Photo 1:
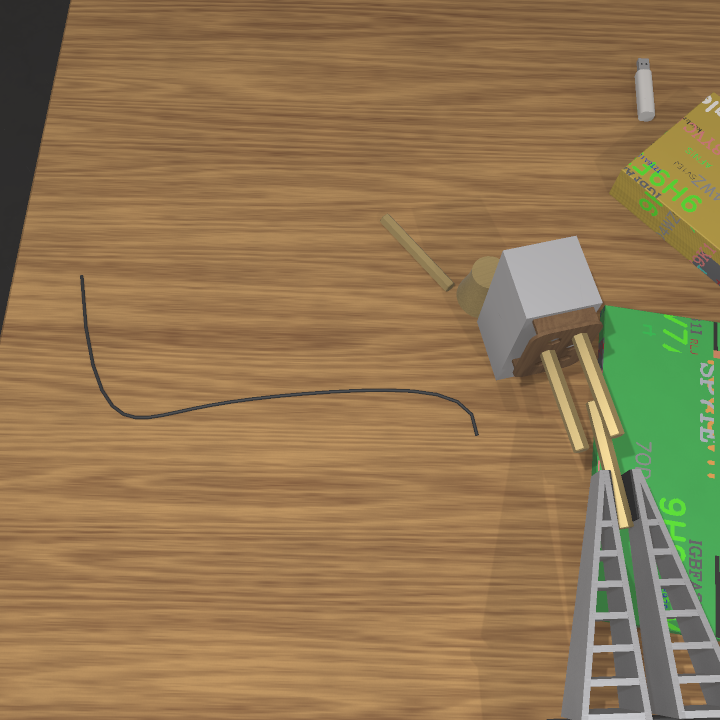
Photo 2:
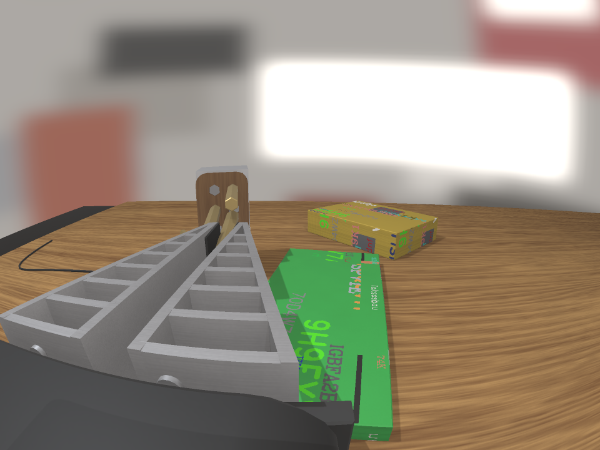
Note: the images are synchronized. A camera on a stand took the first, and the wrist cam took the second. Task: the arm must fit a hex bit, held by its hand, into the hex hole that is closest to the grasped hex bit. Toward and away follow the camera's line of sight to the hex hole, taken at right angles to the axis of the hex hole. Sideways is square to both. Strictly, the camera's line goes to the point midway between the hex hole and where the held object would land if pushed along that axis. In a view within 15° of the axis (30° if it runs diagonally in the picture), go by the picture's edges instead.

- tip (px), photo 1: x=593, y=401
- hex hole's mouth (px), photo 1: x=571, y=347
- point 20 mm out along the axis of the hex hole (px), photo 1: x=583, y=379
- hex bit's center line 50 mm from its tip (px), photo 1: x=616, y=490
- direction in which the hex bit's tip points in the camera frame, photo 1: [-0.15, -0.94, 0.31]
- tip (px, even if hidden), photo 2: x=232, y=215
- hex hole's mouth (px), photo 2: x=233, y=209
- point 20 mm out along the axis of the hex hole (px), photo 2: x=233, y=215
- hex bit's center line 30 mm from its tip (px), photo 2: x=228, y=231
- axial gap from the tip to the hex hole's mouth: 34.5 mm
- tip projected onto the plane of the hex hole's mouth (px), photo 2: x=233, y=205
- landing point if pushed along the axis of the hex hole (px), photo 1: x=572, y=345

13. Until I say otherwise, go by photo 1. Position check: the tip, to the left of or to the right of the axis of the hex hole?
right

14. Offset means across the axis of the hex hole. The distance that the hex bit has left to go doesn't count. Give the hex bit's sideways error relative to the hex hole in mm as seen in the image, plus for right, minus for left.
+1.0 mm

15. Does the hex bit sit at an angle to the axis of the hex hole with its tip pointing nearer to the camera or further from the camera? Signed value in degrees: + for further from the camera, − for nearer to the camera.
-2

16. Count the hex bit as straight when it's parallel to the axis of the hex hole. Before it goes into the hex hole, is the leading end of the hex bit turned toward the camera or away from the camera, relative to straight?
toward

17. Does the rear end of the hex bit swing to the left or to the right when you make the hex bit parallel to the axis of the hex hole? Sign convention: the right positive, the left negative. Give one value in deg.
6

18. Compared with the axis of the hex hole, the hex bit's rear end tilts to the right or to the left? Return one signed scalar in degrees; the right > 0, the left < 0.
-6

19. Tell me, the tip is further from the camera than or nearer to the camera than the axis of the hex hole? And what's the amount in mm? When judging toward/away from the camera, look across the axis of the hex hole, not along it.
nearer, 2.7 mm

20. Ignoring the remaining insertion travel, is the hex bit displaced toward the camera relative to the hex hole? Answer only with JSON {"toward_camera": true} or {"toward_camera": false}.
{"toward_camera": true}
